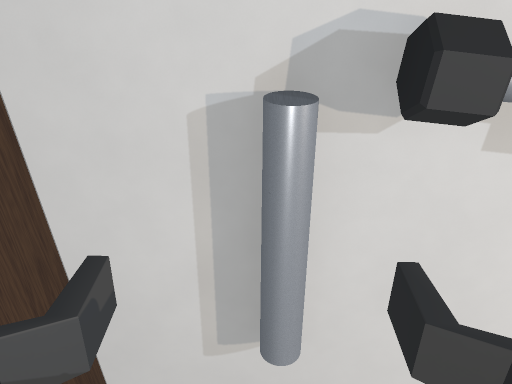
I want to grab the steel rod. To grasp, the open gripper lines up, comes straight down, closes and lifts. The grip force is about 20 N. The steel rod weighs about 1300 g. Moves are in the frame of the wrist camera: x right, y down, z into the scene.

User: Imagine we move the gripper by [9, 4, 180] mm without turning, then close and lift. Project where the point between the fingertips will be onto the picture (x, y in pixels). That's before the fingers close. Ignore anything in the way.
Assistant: [267, 235]

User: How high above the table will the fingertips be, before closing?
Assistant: 9 mm

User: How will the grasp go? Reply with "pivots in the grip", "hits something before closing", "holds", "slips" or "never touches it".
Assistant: holds
